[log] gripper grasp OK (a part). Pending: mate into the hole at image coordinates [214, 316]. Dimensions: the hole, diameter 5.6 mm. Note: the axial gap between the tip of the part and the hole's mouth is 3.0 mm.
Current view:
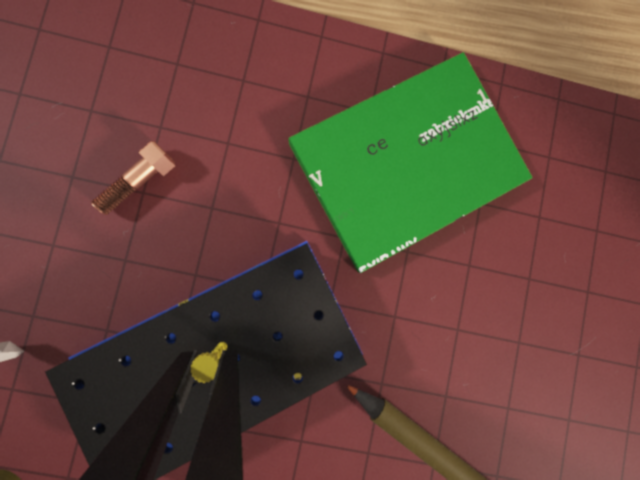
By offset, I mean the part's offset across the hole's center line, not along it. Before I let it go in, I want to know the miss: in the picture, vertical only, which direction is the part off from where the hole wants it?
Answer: Down

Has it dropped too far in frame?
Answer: Yes

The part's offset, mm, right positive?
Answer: 5.3 mm

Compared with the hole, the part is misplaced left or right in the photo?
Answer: Right

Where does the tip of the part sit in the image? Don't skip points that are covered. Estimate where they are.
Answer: [222, 346]

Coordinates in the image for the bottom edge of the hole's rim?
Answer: [214, 321]

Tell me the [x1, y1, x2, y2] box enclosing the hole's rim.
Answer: [209, 311, 219, 321]

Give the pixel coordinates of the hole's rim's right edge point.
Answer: [219, 316]

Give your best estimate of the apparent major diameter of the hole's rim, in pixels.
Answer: 10 px

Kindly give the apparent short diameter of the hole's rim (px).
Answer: 10 px

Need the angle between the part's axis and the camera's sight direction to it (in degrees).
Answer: 17°

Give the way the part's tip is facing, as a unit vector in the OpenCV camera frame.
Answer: [-0.08, 0.06, 0.99]

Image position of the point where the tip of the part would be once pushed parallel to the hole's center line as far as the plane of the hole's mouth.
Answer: [223, 345]

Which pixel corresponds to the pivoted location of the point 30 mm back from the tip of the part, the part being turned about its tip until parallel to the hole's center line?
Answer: [209, 362]
